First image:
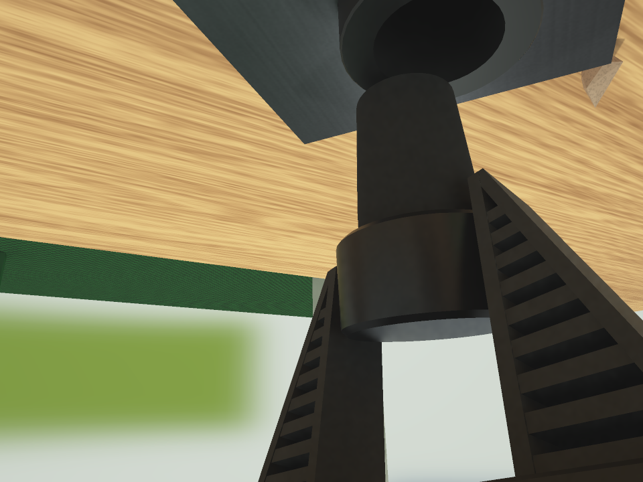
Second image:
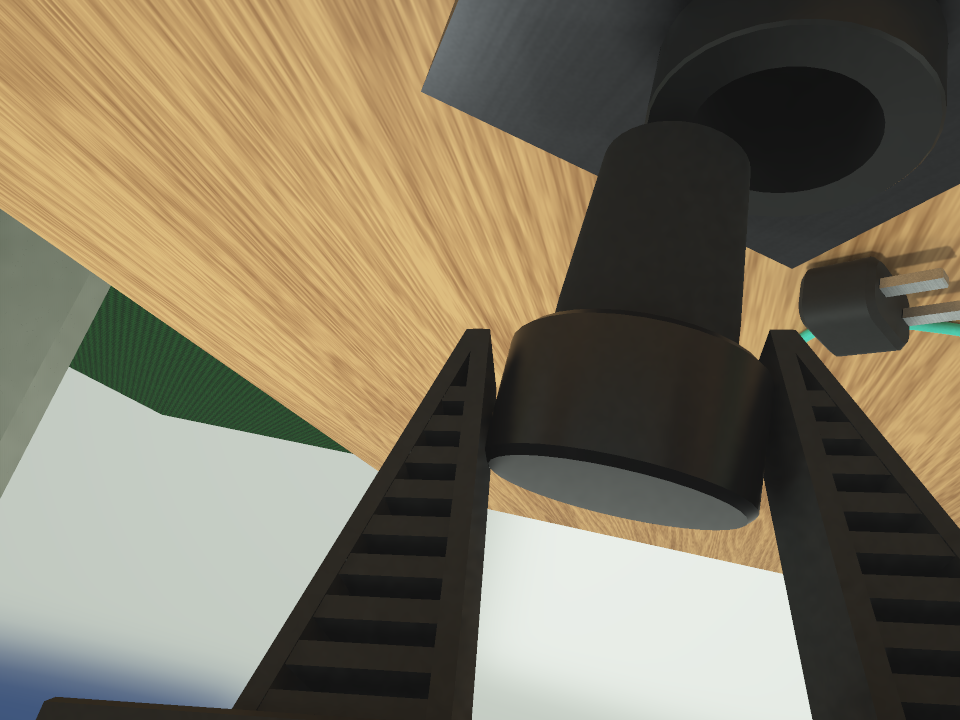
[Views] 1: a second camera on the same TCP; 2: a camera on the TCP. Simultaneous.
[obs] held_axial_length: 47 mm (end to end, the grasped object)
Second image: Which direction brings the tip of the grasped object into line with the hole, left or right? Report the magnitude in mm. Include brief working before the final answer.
Tip at [674, 170], hole at [781, 136]
Gap along the axis ≈ 3.7 mm
Pushed straight in, it lands at [678, 149]
Its miss has a component of 100.4 px left
Scale that way ≈ 7.68 px/mm
Offset = 100.4 / 7.68 = 13.1 mm
So: 13.1 mm right

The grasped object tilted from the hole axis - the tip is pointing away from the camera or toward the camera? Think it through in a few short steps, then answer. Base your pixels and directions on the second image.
If it were straight, the grasped object would be seen about 51° from end-on
It's seen about 53° from end-on
Its tail end leans 53 - 51 = 2° away from the camera, so its tip points toward the camera
So: Toward

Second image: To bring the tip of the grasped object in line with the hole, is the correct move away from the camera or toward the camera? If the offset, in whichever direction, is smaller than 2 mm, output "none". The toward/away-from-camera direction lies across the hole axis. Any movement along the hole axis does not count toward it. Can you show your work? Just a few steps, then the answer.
The second image: tip at [674, 170], hole at [781, 136]
The first image: tip at [404, 104], hole at [437, 44]
Let g be the gap along the axis, d the offset away from the second image's camera, and s the offset to the right in the second image
s ≈ -13.1 mm
In the second image it looks 4.4 mm out along the axis: 0.74 g + 0.66 d + 0.06 s = 4.4
In the first image it looks -8.1 mm across the axis (right is positive): 0.62 d + 0.78 s = -8.1
Solving: g = 4.0 mm, d = 3.4 mm
So: Toward
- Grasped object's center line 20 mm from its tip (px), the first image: [415, 192]
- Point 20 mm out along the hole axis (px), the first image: [449, 138]
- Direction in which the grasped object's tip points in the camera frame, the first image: [-0.05, -0.95, 0.32]
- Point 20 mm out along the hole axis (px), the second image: [765, 265]
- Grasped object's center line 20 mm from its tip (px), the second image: [650, 296]
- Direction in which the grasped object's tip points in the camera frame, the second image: [0.25, -0.91, 0.32]
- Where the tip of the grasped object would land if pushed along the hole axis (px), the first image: [402, 90]

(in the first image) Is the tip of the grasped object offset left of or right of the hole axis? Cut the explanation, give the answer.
Left

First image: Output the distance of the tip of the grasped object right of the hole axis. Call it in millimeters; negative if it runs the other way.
-7.5
